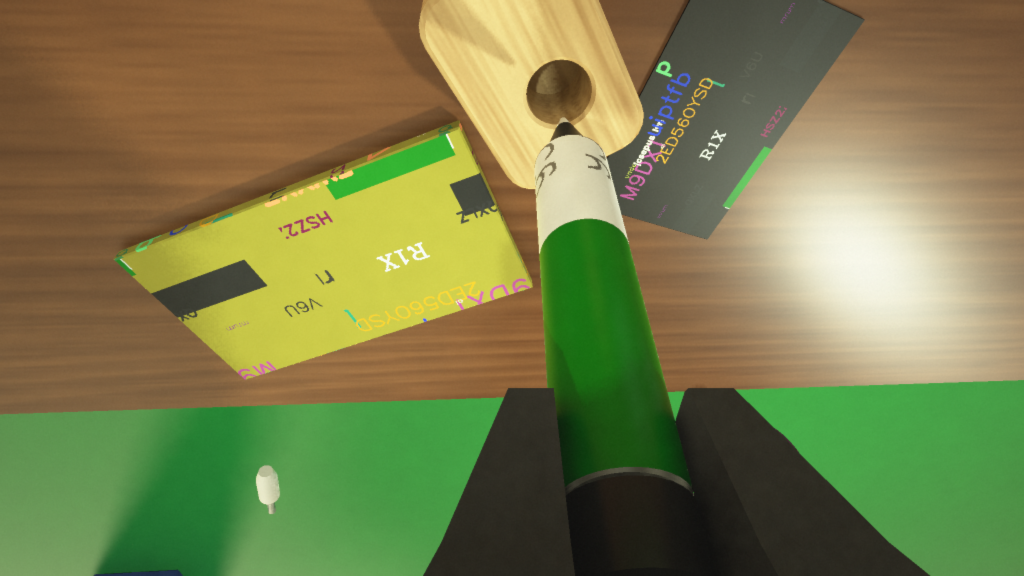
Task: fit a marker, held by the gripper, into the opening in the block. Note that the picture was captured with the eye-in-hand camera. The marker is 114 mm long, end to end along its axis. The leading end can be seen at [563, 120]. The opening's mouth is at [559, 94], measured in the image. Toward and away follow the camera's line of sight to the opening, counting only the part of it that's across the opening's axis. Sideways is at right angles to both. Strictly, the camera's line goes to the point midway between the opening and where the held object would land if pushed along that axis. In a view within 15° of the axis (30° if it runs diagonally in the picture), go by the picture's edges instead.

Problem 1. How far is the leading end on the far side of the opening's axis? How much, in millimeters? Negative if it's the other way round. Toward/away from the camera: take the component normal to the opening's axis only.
1.6
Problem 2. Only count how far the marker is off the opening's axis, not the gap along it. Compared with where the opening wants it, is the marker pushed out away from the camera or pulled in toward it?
Pushed out
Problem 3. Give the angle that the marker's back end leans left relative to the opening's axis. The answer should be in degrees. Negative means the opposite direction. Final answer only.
4
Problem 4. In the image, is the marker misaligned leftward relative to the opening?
Yes
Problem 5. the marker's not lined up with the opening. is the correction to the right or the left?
to the right
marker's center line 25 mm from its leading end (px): [570, 169]
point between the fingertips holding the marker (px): [613, 420]
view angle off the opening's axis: 24°
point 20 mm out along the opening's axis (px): [570, 127]
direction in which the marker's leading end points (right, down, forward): [0.00, -0.66, 0.75]
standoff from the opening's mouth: 11.6 mm
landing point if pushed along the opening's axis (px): [557, 101]
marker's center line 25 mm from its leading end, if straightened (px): [579, 169]
